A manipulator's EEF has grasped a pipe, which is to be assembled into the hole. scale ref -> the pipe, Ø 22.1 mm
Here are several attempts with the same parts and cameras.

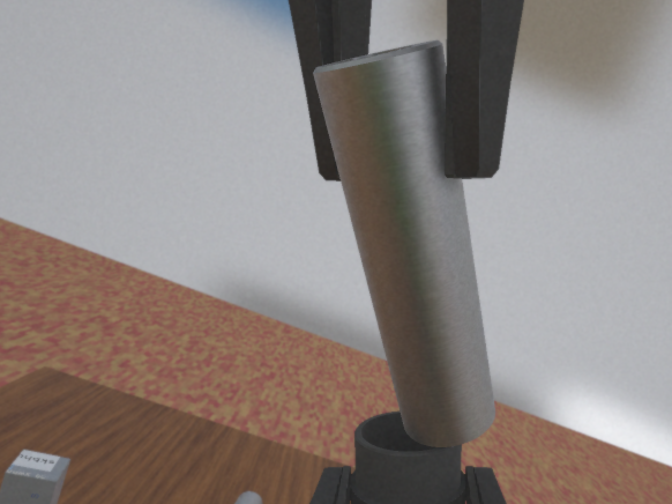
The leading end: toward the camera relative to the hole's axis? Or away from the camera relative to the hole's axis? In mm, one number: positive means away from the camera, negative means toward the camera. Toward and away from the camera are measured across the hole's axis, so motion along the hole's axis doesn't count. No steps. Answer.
-3.7
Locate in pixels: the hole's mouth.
(408, 430)
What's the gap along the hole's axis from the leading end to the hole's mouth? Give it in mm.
5.7 mm

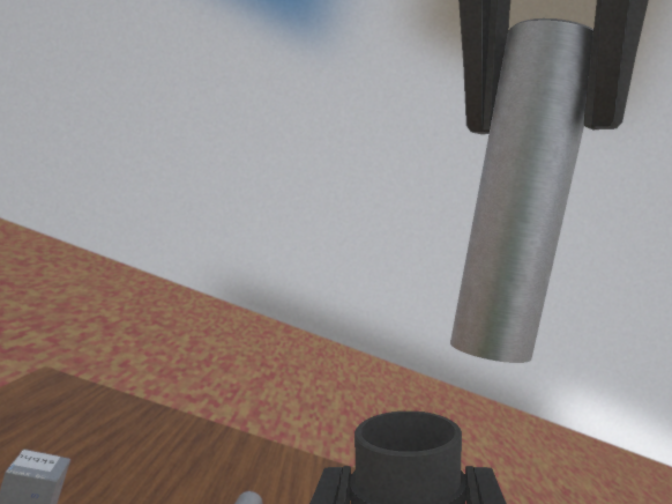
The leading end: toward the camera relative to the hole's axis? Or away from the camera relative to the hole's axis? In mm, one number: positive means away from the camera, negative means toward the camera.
17.4
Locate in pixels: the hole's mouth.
(408, 430)
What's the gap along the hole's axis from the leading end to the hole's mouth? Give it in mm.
16.3 mm

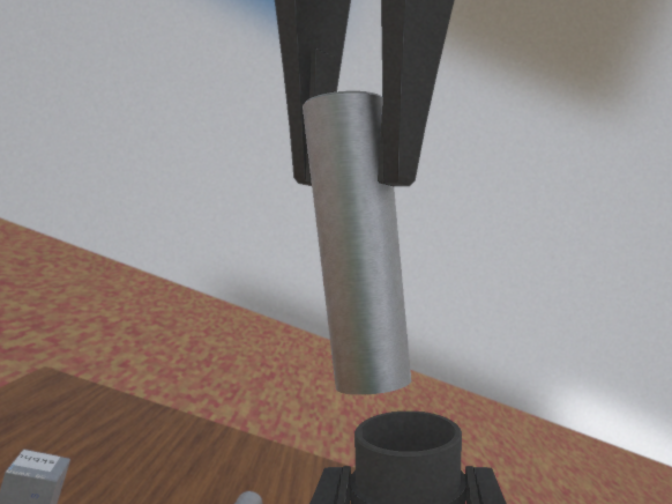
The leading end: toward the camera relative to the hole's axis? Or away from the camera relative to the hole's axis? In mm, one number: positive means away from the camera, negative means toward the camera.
25.3
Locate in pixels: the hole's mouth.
(408, 430)
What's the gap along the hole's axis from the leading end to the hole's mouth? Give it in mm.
3.5 mm

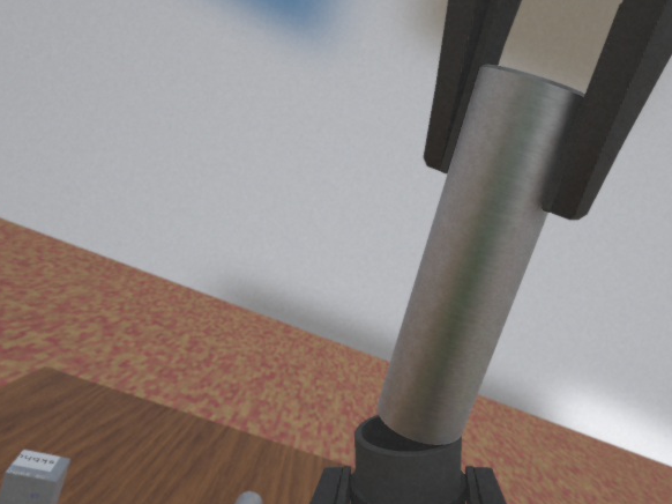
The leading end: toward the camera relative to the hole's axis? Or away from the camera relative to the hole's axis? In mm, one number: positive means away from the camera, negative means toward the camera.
-0.1
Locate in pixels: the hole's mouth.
(408, 430)
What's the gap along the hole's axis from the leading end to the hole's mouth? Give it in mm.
3.6 mm

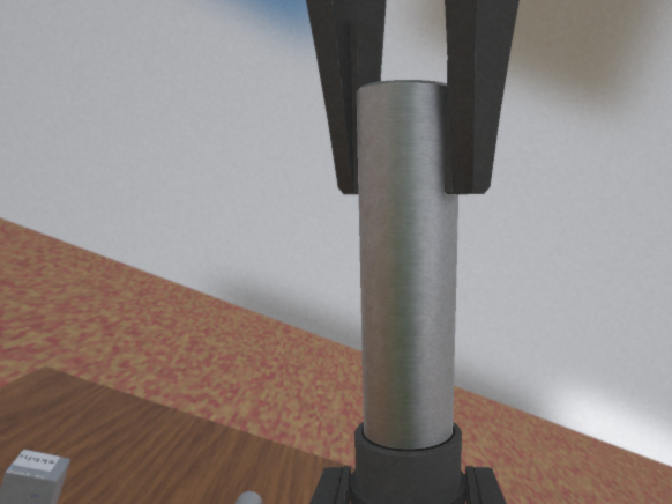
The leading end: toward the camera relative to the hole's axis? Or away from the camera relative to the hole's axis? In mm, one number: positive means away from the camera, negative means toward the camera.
0.0
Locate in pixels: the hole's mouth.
(408, 430)
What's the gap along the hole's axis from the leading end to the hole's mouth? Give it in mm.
0.3 mm

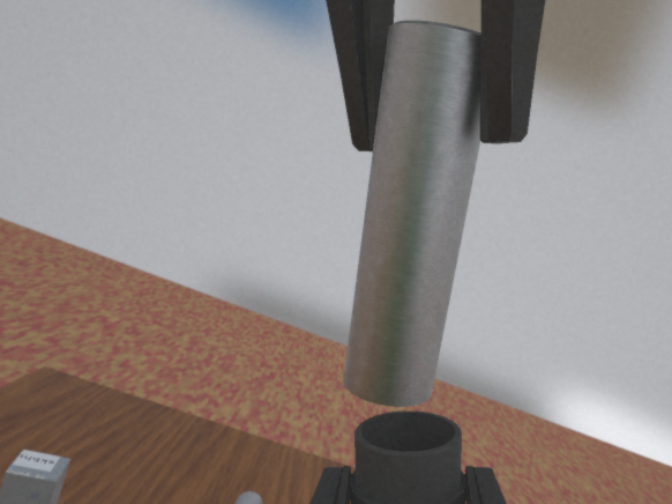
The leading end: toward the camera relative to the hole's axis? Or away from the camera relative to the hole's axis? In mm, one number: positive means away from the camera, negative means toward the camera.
2.7
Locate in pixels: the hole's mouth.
(408, 430)
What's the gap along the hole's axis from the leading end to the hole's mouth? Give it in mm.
10.8 mm

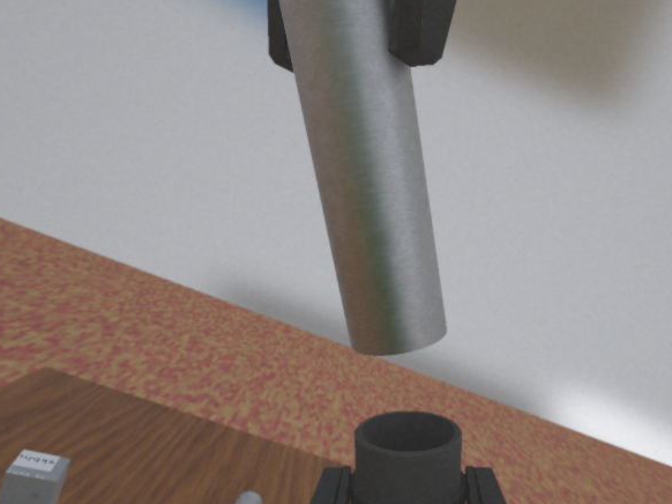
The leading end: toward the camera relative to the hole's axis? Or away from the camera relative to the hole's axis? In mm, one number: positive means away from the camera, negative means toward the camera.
-4.6
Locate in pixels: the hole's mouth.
(408, 430)
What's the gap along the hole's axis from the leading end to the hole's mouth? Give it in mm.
25.1 mm

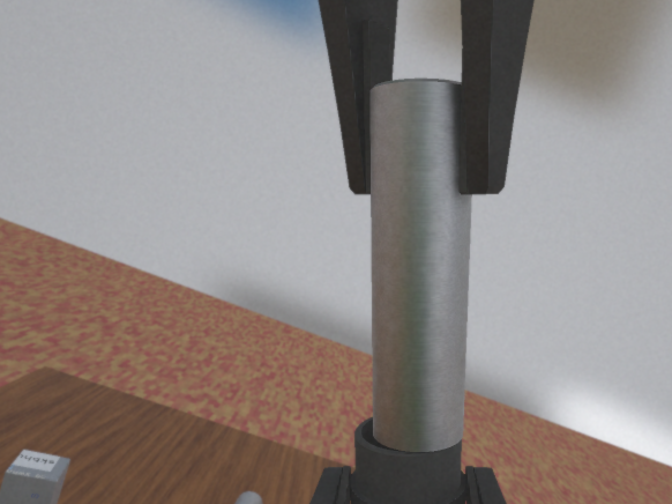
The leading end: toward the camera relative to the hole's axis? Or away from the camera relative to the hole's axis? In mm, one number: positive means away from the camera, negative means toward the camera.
-1.7
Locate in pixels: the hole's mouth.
(408, 430)
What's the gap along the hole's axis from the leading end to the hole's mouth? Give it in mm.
0.3 mm
